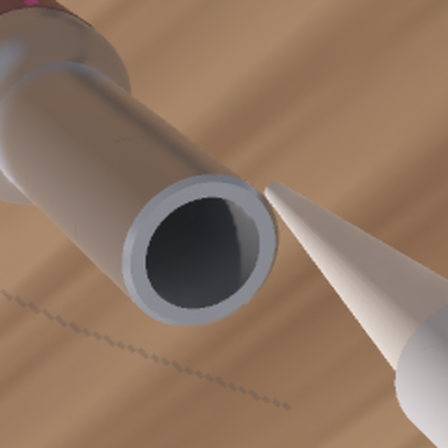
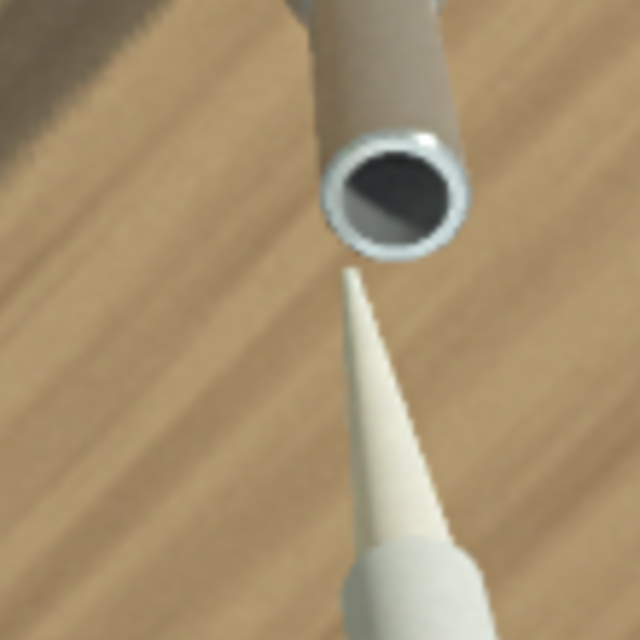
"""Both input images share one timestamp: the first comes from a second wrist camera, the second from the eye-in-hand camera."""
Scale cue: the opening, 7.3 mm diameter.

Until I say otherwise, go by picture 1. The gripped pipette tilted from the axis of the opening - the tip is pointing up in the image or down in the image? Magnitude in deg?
0°
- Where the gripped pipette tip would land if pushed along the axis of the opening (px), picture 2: (347, 258)
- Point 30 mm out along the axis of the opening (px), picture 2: (435, 508)
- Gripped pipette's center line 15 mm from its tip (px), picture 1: (364, 271)
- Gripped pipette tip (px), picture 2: (349, 276)
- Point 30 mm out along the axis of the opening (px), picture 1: (419, 440)
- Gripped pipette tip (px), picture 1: (274, 190)

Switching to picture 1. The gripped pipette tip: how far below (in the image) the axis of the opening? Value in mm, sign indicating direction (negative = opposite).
-4.6

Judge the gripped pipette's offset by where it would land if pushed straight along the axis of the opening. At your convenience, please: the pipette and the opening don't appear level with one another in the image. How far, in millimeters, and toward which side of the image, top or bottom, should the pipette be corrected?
Toward the bottom, 4.6 mm

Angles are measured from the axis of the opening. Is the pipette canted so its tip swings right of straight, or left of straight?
Right

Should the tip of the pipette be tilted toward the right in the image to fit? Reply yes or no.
no
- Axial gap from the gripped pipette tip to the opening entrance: 2.0 mm
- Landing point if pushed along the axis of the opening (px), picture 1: (261, 181)
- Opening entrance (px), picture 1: (202, 253)
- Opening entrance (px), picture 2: (395, 199)
